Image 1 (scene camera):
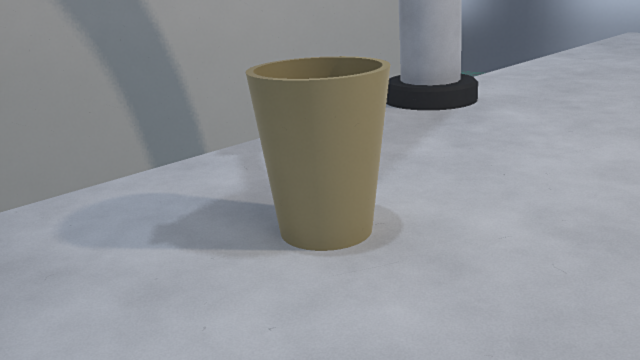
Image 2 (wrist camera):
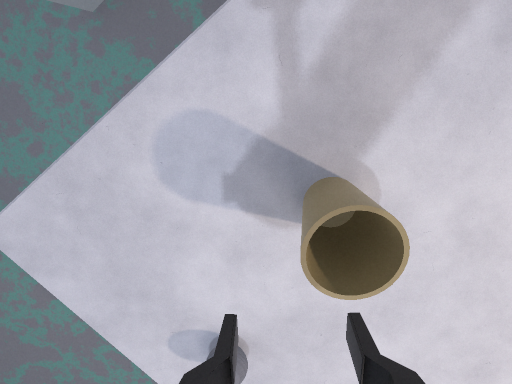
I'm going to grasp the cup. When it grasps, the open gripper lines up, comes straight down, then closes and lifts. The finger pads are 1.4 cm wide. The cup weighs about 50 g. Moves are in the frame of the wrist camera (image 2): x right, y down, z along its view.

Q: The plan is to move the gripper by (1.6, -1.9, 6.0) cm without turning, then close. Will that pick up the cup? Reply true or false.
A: false
